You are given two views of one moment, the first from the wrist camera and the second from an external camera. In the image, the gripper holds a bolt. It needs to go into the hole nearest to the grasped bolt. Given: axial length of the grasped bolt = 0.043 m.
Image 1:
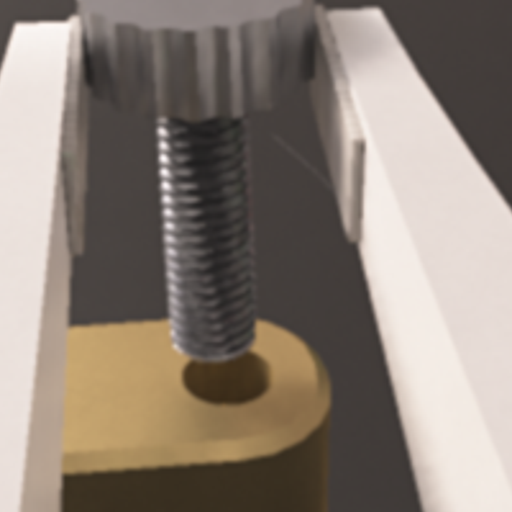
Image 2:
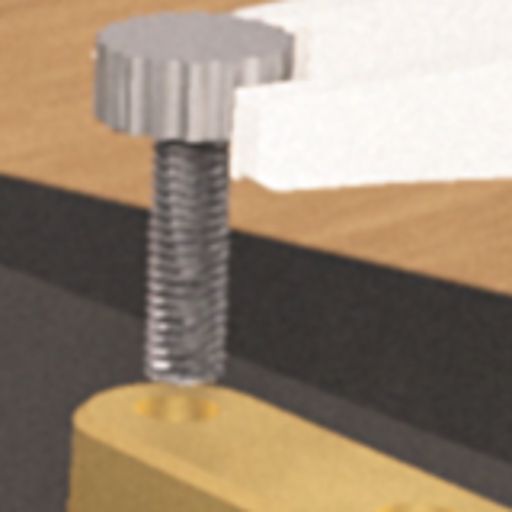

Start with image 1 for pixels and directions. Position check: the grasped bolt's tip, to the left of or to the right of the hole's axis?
Left
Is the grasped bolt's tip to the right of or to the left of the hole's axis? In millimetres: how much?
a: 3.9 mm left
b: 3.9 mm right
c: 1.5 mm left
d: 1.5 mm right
c
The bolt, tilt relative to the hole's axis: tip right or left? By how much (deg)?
Right, 1.4°
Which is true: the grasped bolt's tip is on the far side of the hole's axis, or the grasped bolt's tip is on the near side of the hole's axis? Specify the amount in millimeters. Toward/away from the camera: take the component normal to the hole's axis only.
Far side, 0.2 mm
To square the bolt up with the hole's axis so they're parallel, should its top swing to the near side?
Yes
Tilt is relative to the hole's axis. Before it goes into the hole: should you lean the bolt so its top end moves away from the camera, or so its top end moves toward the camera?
toward
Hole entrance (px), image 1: (227, 375)
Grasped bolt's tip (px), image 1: (214, 339)
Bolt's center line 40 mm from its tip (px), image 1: (196, 10)
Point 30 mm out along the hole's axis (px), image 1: (223, 149)
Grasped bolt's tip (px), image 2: (184, 373)
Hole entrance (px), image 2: (176, 408)
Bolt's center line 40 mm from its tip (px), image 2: (194, 58)
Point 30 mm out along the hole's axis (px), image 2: (191, 174)
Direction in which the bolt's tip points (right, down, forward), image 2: [0.03, 0.91, 0.41]
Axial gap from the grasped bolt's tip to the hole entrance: 5.1 mm
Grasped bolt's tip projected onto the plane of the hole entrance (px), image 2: (182, 412)
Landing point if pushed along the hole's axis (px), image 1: (214, 374)
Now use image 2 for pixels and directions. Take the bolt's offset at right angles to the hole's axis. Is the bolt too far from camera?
No
